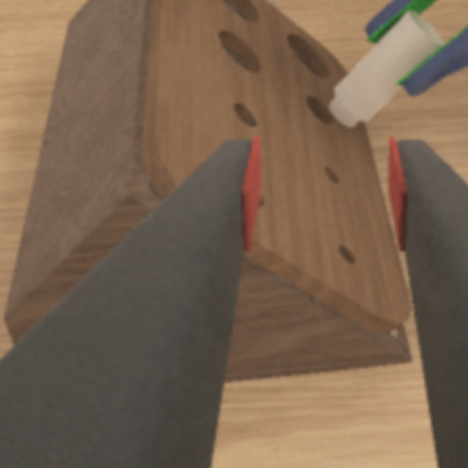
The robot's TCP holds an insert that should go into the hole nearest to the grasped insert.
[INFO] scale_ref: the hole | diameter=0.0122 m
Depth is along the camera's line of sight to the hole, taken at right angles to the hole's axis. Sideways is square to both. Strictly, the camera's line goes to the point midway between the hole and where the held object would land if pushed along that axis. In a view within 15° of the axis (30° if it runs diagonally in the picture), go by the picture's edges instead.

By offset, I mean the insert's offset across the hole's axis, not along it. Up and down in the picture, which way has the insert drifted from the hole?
Down
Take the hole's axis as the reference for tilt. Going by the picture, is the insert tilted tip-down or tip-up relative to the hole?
tip-down
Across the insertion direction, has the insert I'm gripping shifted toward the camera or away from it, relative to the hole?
It has shifted away from the camera.
